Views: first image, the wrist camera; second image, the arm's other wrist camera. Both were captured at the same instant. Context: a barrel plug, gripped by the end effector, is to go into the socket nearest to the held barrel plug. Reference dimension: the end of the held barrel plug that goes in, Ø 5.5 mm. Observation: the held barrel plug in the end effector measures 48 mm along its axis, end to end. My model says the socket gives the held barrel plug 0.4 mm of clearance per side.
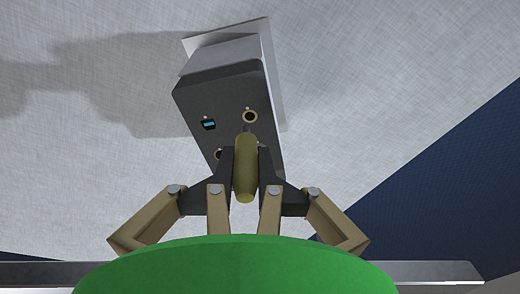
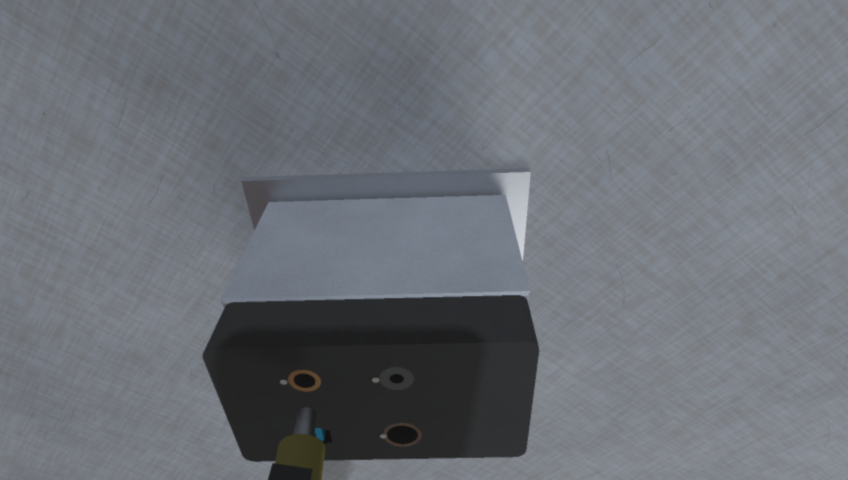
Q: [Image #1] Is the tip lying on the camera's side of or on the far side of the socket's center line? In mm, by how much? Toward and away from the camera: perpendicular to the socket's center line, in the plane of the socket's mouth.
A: 3 mm to the far side

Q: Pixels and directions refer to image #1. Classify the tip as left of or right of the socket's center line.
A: Left

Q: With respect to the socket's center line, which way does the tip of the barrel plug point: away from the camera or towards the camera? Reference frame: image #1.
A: Towards

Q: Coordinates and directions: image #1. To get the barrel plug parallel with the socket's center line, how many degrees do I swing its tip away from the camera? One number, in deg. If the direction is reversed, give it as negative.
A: 3
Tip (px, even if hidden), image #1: (246, 127)
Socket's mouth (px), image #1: (249, 116)
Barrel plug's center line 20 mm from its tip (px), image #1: (246, 151)
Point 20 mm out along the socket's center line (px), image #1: (249, 136)
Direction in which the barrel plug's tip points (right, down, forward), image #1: [-0.03, -0.68, 0.73]
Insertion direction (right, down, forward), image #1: [-0.03, -0.64, 0.77]
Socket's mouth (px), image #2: (304, 380)
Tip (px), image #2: (307, 411)
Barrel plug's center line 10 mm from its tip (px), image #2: (302, 444)
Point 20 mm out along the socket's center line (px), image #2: (289, 443)
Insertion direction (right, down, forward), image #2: [0.00, -0.57, 0.82]
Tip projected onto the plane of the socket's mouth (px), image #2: (313, 385)
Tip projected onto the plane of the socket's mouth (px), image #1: (247, 119)
